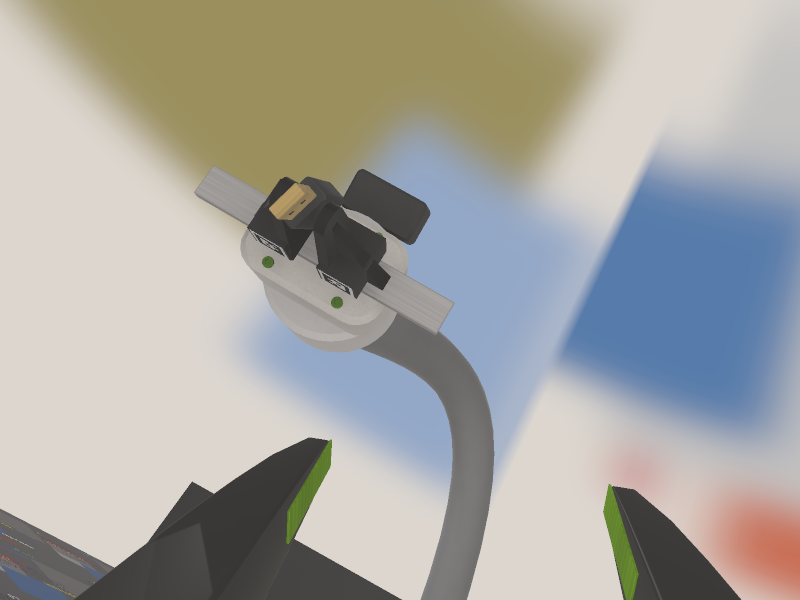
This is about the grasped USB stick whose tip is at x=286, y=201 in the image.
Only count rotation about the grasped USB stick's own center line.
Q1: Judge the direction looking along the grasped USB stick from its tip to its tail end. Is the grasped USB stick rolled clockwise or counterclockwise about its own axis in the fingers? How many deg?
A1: clockwise, 20°
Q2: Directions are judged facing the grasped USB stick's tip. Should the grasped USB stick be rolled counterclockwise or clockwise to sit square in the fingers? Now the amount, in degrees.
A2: counterclockwise, 20°
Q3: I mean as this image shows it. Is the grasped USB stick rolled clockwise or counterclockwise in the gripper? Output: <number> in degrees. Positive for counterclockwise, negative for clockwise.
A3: -20
